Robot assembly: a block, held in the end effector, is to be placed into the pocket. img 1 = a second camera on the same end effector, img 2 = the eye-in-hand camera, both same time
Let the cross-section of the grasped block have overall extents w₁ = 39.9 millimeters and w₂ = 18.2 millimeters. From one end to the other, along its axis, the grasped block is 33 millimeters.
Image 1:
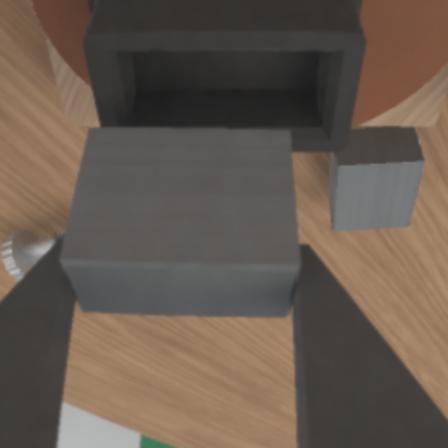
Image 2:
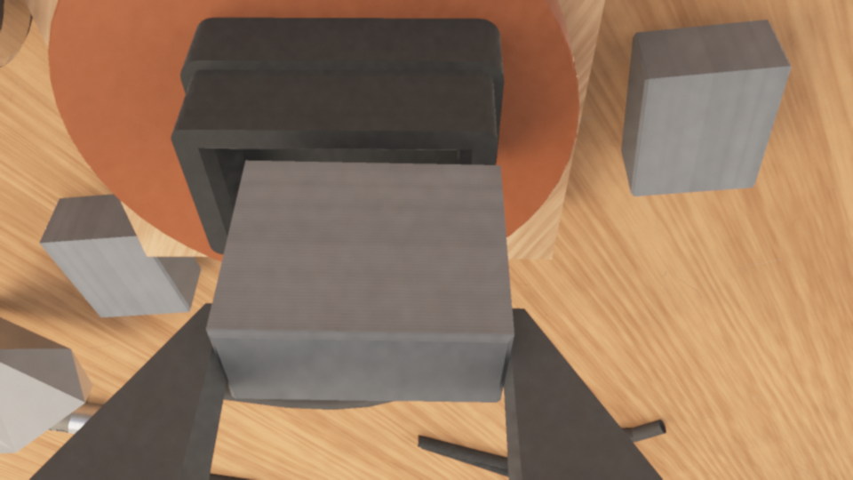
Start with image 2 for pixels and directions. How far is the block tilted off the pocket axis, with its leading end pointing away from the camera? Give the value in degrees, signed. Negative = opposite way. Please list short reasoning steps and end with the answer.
If it were straight, the block would be seen about 47° from end-on
It's seen about 47° from end-on
Its rear end leans 47 - 47 = 0°
Answer: 0
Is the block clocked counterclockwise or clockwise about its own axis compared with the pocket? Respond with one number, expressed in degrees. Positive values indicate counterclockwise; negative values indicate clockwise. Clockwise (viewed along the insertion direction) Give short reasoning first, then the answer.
Across its leading end, its midline runs from (260, 196) to (490, 201)
Matched to the pocket, that would run from (260, 198) to (490, 199)
So it's rolled about 1° clockwise
Answer: -1
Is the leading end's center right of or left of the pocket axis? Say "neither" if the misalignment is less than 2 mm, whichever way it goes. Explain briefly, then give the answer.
Leading end at (375, 199), pocket at (341, 199)
Gap along the axis ≈ 8.4 mm
Pushed straight in, it lands at (378, 163)
Its miss has a component of 32.9 px right
Scale that way ≈ 5.62 px/mm
Offset = 32.9 / 5.62 = 5.9 mm
Answer: right
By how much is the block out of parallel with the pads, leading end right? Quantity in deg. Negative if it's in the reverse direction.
0
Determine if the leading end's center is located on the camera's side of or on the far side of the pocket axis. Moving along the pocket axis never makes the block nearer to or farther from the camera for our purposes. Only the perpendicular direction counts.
camera's side
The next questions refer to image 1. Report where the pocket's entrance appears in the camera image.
(224, 97)
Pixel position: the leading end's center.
(190, 156)
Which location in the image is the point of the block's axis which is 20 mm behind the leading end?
(184, 235)
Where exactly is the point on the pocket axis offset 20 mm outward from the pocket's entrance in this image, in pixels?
(223, 169)
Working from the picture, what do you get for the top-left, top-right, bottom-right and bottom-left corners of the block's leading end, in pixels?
(94, 127), (285, 130), (278, 184), (105, 181)
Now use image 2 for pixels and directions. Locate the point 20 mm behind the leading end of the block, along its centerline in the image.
(368, 297)
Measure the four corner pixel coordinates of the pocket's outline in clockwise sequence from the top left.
(212, 156), (460, 158), (456, 237), (237, 235)
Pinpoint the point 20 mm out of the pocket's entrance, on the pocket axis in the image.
(331, 287)
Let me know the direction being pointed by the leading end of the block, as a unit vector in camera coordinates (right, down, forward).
[0.01, -0.77, 0.64]
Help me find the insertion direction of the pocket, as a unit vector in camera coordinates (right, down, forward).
[0.01, -0.77, 0.64]
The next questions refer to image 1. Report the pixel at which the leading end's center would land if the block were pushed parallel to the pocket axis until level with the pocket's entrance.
(192, 128)
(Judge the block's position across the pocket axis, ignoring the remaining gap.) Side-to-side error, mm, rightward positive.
-6.6 mm
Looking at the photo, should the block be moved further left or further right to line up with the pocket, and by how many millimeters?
Further right, 6.6 mm
